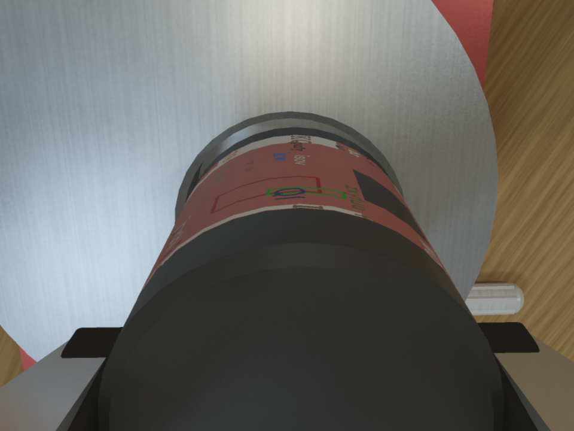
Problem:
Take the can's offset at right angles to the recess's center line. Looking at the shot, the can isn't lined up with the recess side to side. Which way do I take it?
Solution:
Left

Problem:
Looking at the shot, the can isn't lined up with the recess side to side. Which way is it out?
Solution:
Right

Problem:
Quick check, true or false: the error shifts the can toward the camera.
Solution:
True
